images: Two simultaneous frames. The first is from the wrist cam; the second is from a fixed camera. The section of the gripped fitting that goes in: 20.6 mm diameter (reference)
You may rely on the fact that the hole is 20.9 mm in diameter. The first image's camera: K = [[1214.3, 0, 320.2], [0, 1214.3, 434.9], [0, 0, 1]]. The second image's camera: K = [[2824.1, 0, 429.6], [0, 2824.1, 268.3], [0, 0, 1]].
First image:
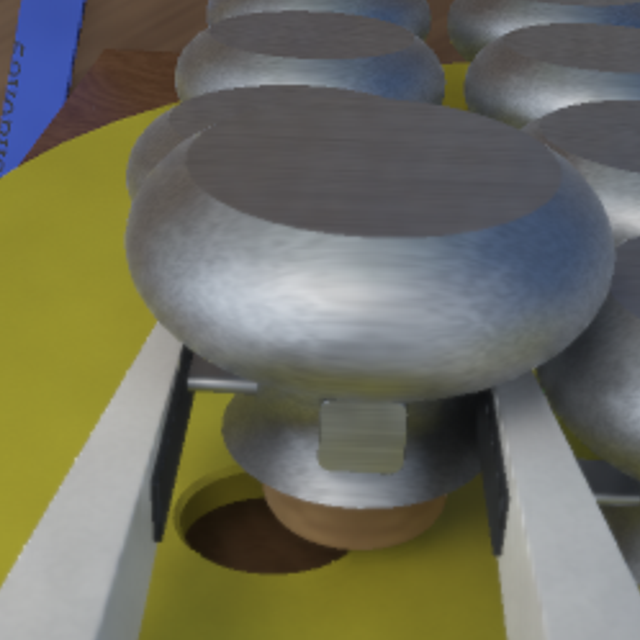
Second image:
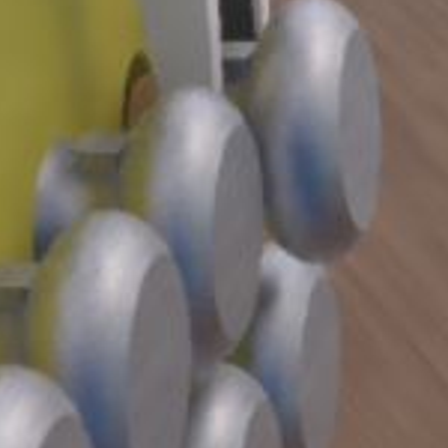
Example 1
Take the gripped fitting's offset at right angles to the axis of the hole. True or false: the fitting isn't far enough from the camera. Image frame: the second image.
True

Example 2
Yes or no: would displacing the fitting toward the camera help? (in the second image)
No

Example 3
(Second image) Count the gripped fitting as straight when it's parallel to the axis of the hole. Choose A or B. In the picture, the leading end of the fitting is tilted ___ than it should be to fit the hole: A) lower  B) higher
A

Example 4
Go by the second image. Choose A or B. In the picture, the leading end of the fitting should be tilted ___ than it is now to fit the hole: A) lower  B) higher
B

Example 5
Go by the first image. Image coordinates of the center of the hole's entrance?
[271, 514]

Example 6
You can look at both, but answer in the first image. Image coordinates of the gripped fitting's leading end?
[354, 494]

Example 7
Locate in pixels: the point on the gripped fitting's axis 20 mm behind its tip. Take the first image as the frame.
[363, 340]

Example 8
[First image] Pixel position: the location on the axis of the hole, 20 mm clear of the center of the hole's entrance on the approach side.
[274, 358]

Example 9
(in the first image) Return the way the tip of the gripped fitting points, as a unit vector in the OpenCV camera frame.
[-0.03, 0.83, 0.56]

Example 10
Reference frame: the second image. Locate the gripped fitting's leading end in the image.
[142, 134]

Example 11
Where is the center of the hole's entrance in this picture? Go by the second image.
[140, 112]

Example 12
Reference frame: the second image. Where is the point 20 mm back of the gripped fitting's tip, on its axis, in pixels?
[251, 131]

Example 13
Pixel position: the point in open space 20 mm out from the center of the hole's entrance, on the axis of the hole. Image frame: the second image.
[247, 114]

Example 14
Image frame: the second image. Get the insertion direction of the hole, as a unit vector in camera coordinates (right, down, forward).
[-0.98, -0.03, 0.17]

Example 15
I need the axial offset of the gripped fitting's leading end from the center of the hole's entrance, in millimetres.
2.9

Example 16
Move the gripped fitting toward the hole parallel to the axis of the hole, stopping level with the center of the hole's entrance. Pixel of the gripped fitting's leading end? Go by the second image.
[126, 133]

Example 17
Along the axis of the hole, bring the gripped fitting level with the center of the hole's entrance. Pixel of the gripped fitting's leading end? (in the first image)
[353, 515]
